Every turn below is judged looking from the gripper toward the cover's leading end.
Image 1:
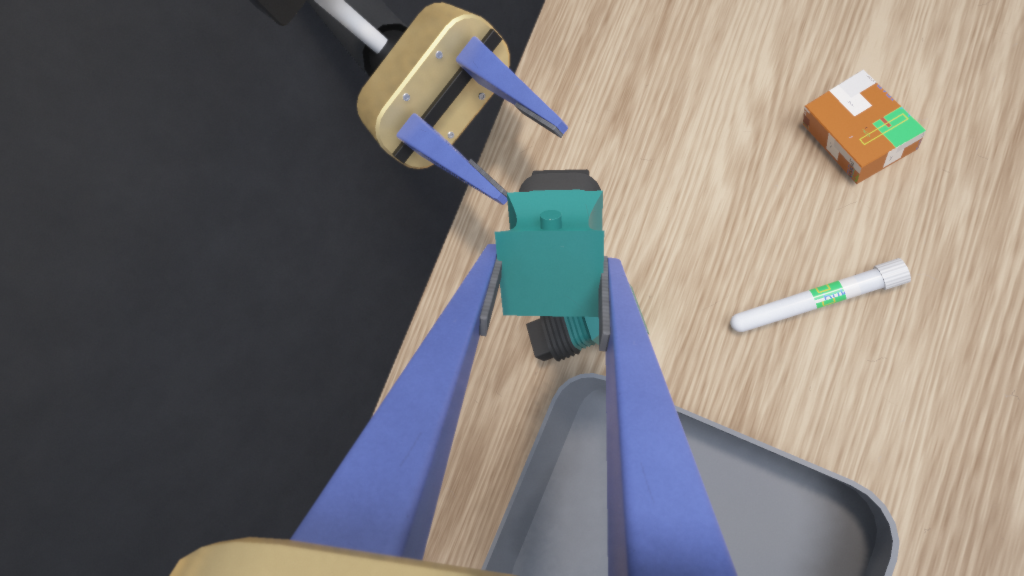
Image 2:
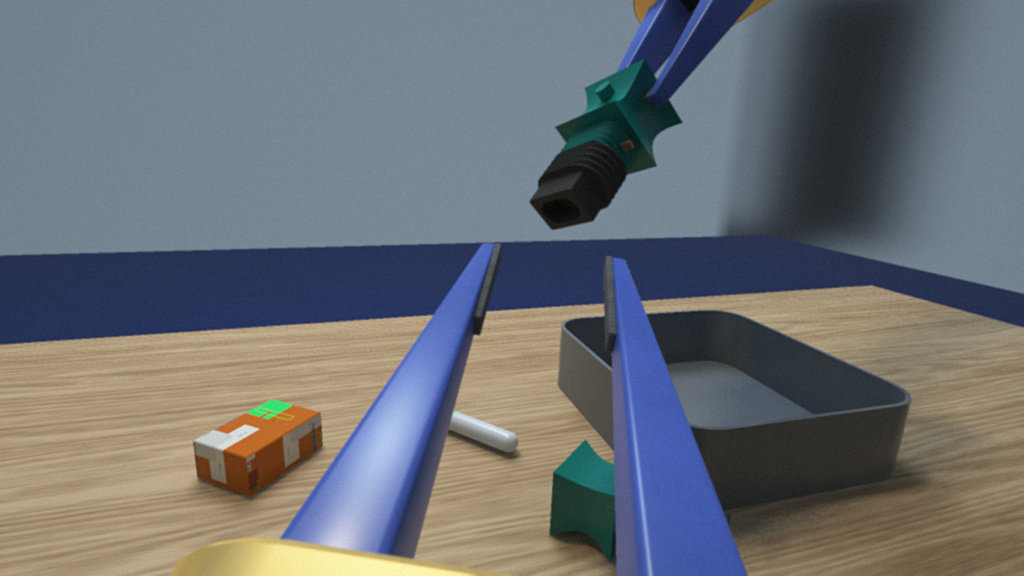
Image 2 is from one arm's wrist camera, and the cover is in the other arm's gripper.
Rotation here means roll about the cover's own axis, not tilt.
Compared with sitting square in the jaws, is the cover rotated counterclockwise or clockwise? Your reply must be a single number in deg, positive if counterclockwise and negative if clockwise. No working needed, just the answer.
8
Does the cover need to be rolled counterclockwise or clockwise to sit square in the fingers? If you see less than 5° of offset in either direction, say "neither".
Clockwise
